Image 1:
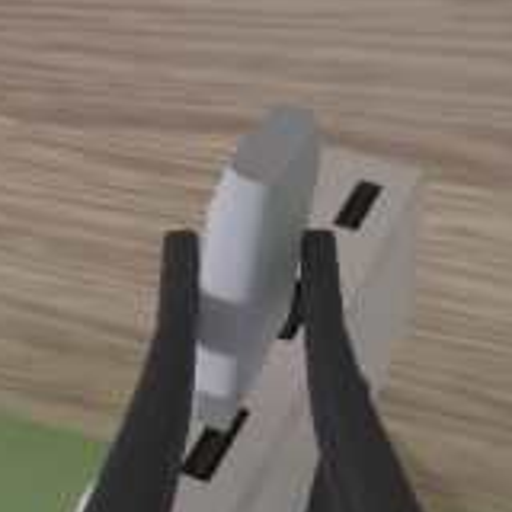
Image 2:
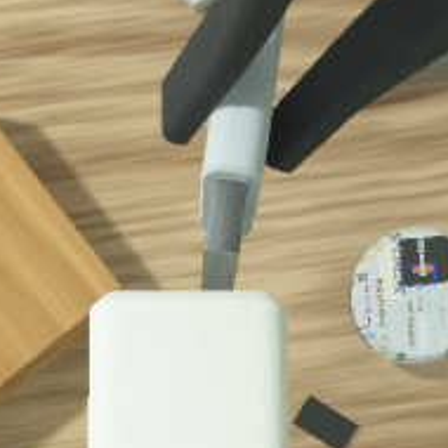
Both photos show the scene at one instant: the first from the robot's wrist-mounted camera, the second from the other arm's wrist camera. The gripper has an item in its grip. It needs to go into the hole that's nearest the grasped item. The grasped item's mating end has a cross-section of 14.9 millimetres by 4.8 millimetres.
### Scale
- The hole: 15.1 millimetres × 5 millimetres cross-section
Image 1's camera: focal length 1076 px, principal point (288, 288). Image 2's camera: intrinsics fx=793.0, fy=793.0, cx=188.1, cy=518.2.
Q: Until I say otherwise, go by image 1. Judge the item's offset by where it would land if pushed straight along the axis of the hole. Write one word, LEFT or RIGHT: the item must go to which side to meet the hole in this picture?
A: LEFT
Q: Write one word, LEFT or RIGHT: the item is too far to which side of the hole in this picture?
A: RIGHT
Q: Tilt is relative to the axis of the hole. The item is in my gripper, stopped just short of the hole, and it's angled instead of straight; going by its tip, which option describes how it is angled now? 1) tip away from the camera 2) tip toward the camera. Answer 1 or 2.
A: 1
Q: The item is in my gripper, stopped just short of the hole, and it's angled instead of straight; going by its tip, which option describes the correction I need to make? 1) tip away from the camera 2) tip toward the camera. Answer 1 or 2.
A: 2
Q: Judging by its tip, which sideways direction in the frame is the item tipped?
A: Left
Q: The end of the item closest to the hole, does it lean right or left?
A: It leans left.
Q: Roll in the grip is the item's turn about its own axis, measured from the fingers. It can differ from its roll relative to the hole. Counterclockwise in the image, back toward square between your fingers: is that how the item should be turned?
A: Yes
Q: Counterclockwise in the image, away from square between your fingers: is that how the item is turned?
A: No
